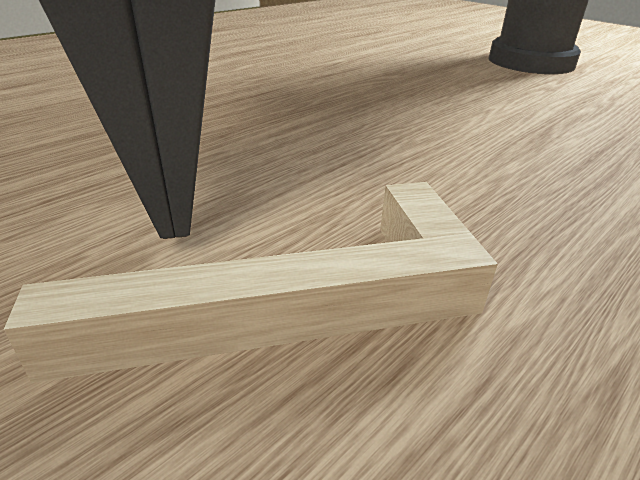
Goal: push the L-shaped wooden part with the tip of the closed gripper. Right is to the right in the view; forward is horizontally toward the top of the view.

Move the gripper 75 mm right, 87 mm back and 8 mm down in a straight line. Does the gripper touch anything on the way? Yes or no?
Yes
